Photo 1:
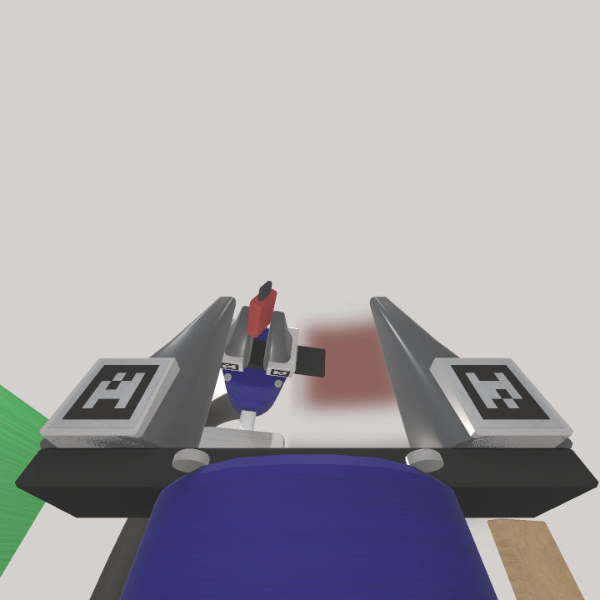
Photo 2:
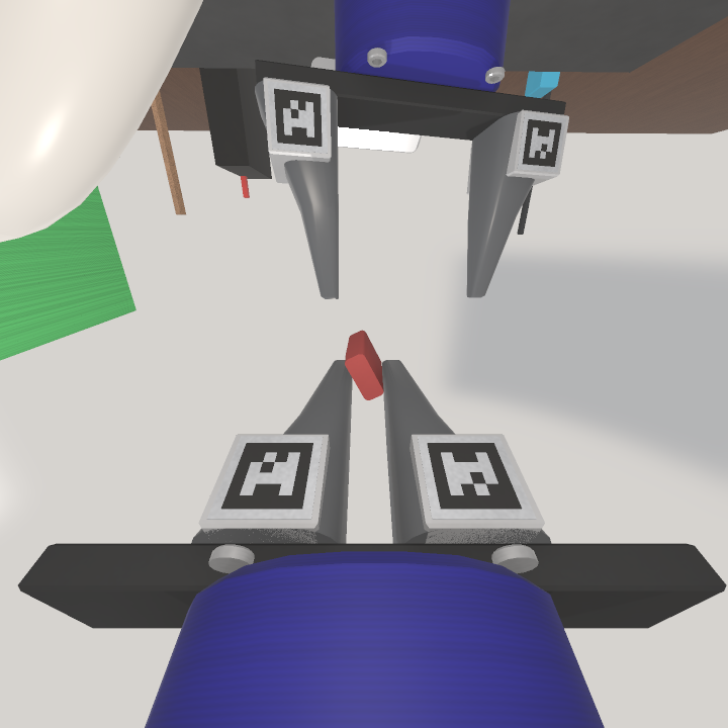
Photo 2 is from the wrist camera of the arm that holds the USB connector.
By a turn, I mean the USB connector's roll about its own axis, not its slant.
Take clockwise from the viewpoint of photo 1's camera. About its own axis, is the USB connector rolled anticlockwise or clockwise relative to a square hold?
Clockwise
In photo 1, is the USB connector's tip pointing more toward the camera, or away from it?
Toward
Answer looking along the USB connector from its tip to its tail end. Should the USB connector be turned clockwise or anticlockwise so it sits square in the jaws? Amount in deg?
Anticlockwise, 27°
